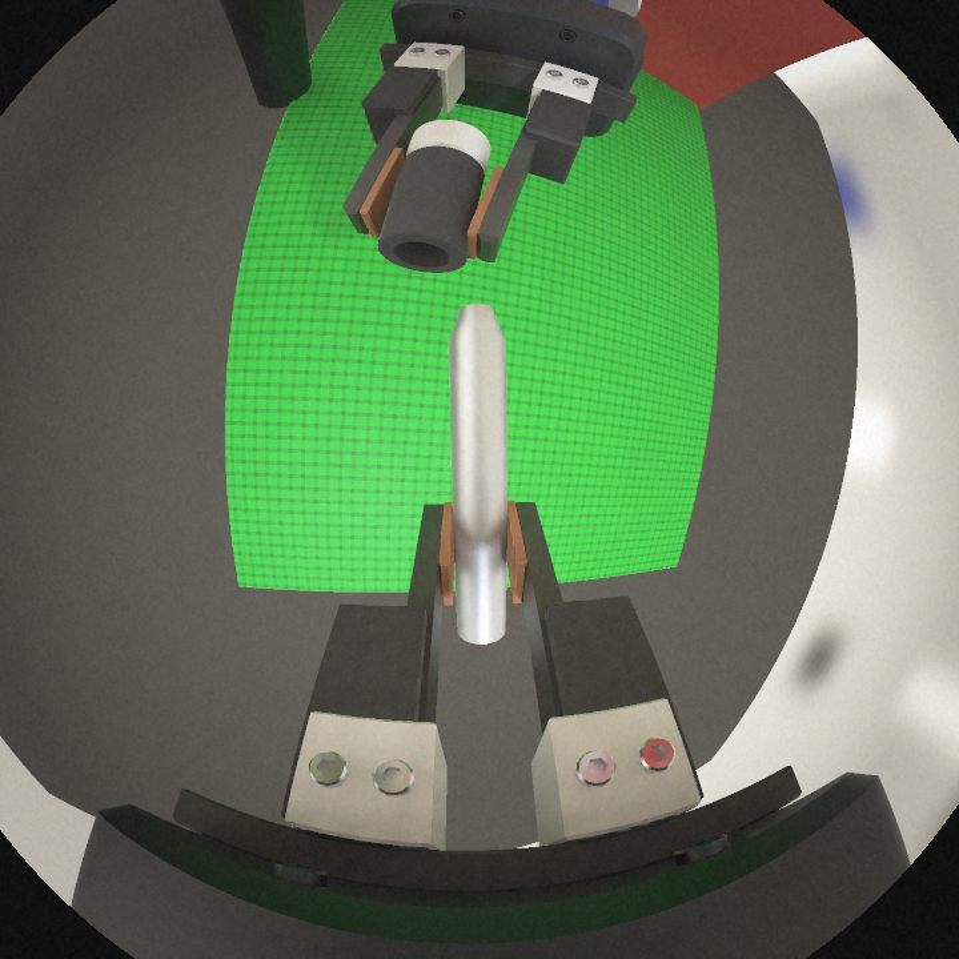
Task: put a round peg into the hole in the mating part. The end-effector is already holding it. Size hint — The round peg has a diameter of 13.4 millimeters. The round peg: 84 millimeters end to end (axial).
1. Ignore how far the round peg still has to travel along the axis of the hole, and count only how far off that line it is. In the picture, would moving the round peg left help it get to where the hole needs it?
Yes
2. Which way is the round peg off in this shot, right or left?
It's off to the right.
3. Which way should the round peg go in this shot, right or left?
It should go left.
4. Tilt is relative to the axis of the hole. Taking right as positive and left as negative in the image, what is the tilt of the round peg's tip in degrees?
-11°
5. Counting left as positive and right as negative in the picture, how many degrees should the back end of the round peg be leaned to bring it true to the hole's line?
11°
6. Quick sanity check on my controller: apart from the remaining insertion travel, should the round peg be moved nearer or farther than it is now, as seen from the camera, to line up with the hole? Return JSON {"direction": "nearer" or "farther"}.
{"direction": "farther"}
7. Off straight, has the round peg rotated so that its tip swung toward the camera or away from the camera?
Toward the camera
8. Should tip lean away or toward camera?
away
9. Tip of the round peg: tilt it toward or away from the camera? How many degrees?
Away, 2°
